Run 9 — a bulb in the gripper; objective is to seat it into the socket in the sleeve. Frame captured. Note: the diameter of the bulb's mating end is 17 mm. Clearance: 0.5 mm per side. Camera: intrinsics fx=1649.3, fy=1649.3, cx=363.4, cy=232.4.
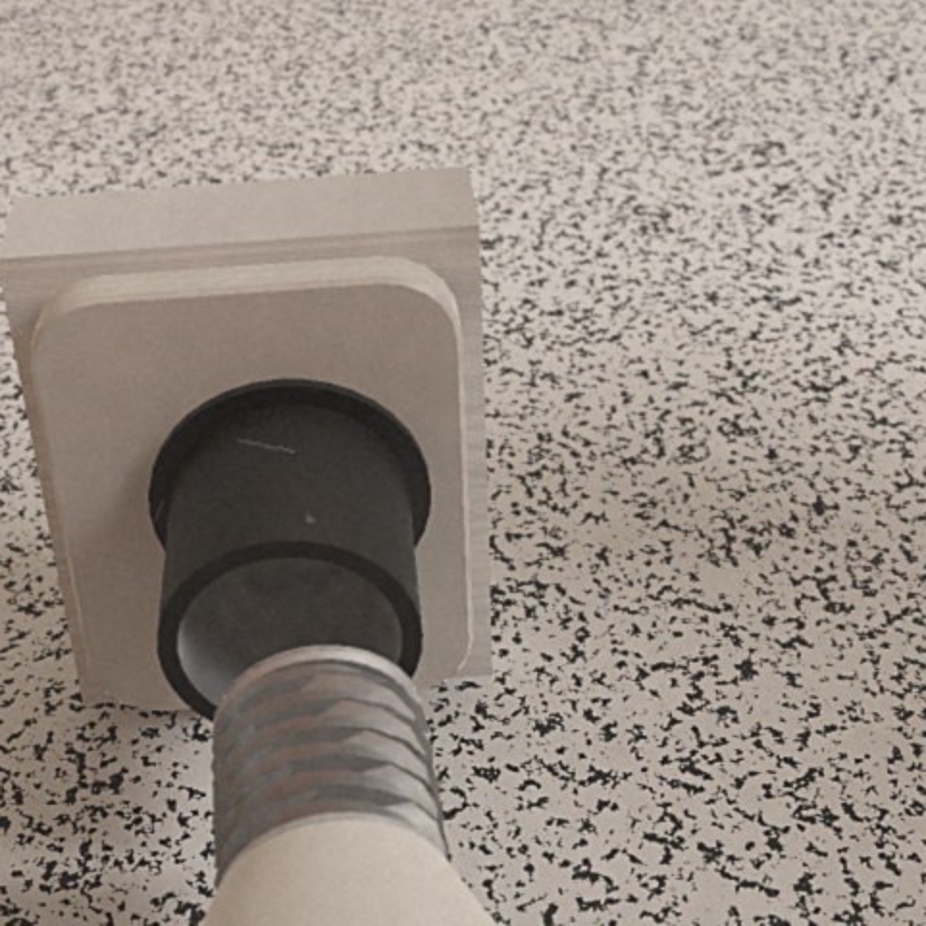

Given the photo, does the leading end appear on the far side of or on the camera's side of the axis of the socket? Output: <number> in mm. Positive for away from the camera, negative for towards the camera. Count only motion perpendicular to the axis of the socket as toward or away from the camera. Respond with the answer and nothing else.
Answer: 2.7
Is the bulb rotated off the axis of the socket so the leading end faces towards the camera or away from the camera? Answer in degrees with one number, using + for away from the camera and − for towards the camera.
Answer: -1
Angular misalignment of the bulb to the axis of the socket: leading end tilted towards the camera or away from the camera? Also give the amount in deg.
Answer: Towards, 1 degree
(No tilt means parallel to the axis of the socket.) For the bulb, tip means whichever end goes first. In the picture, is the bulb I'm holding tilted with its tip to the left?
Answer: Yes
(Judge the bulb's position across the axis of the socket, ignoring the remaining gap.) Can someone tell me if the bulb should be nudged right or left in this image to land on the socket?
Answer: It should be nudged left.
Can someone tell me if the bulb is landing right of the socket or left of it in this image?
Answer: It's landing right of it.
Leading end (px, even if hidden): [318, 718]
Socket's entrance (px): [290, 644]
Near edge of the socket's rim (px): [289, 557]
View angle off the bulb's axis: 47 degrees
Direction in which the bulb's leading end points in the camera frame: [-0.10, -0.51, 0.86]
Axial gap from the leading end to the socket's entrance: 5.3 mm
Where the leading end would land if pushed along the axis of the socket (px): [317, 668]
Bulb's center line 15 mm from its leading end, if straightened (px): [320, 877]
